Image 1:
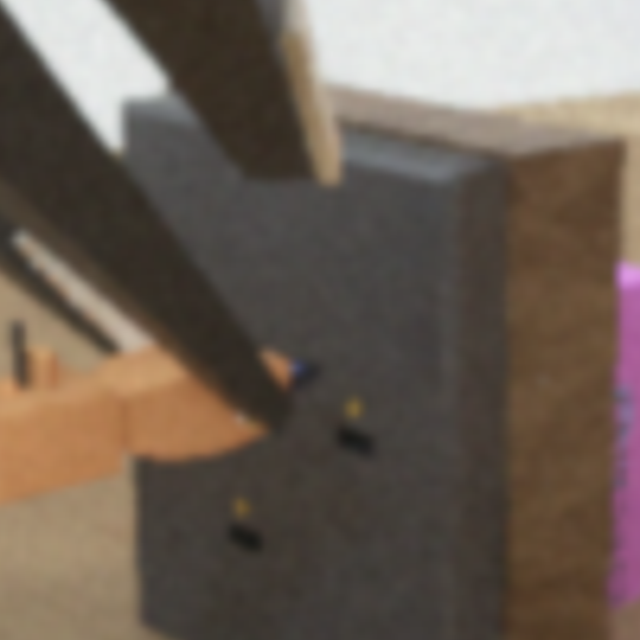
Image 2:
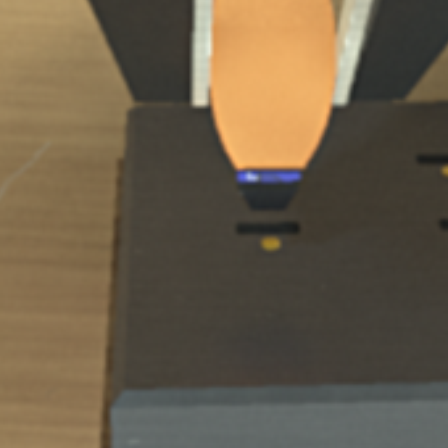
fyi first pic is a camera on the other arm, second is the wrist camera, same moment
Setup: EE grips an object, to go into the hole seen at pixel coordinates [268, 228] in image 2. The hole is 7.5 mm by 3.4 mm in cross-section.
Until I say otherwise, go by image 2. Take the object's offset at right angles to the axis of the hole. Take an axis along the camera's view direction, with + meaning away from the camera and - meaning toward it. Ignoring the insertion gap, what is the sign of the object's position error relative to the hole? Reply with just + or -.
-
